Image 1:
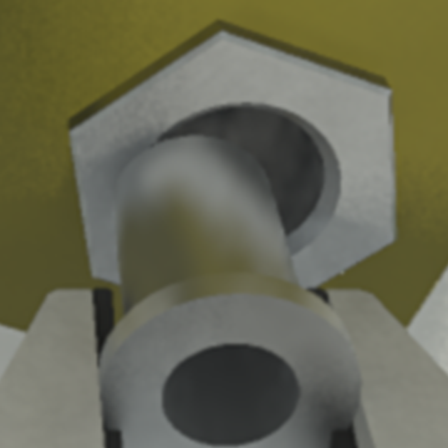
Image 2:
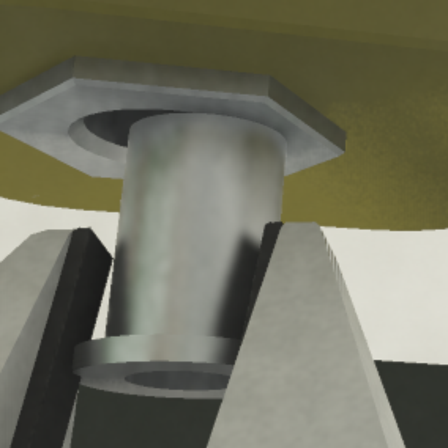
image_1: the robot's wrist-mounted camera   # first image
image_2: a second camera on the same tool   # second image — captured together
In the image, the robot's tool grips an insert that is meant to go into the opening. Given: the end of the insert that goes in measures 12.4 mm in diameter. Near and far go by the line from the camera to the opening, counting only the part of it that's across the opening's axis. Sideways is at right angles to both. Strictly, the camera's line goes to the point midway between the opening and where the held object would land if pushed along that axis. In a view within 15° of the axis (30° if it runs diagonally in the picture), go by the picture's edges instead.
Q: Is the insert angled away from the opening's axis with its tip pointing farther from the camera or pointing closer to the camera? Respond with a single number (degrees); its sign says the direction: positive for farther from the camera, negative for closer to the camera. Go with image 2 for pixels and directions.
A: 0

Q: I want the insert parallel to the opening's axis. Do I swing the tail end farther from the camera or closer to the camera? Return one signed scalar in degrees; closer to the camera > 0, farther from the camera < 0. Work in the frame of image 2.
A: 0

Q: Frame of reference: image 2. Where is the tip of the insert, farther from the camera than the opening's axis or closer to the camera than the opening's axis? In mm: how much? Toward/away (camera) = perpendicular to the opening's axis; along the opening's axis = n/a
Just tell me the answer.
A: 2.3 mm closer
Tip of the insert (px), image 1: (191, 202)
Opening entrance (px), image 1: (237, 190)
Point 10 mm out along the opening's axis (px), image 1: (259, 275)
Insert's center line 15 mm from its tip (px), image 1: (218, 337)
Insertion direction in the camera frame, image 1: [0.00, -0.44, 0.90]
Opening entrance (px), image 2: (172, 142)
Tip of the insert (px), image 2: (209, 138)
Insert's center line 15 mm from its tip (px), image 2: (191, 314)
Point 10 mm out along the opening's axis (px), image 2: (159, 256)
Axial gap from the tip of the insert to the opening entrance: 0.2 mm
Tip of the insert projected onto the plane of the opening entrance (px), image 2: (209, 136)
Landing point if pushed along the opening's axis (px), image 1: (191, 201)

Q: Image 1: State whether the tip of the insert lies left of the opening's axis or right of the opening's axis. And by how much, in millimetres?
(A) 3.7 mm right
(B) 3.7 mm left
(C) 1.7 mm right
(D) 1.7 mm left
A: B

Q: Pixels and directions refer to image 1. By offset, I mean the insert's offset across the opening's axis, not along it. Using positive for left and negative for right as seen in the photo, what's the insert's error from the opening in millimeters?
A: +3.7 mm
